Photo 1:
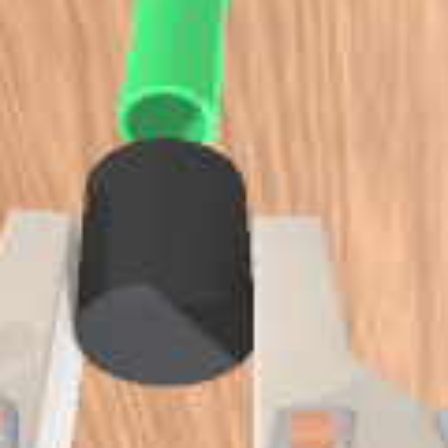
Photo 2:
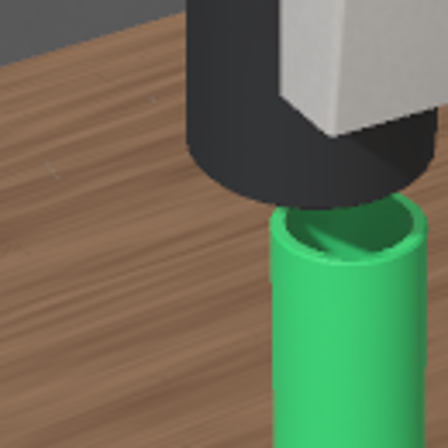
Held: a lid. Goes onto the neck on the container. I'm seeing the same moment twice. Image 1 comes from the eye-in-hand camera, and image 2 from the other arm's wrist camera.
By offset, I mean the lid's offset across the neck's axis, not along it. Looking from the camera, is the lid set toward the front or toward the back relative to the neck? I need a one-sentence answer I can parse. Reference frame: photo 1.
It is set toward the back.
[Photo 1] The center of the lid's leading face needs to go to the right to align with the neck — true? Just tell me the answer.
No
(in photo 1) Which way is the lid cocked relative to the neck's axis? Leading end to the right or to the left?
Left
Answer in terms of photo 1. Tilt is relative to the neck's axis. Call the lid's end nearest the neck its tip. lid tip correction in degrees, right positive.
4.3
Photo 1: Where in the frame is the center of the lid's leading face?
(165, 193)
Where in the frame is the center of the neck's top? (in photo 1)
(166, 124)
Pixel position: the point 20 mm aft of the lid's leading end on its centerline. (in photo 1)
(165, 326)
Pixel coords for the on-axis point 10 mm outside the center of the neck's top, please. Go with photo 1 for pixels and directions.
(160, 181)
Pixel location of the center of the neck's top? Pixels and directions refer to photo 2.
(348, 221)
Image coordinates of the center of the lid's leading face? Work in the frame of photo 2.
(310, 140)
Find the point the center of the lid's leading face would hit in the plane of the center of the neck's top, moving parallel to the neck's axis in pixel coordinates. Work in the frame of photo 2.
(311, 234)
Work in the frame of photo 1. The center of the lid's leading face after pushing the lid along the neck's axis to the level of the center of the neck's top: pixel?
(170, 145)
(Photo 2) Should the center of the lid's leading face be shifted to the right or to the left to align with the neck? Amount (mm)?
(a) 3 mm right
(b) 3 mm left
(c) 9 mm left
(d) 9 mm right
a
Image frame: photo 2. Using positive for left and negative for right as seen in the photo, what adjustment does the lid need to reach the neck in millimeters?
-3 mm
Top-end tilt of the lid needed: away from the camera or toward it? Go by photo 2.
The top end needs tilting 3.9° away from the camera.
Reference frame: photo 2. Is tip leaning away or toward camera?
away
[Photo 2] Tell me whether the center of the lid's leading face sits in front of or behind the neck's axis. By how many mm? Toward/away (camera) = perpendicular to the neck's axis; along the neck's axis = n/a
In front, 2 mm
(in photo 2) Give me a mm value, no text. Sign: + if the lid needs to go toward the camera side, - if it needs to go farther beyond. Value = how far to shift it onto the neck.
-2
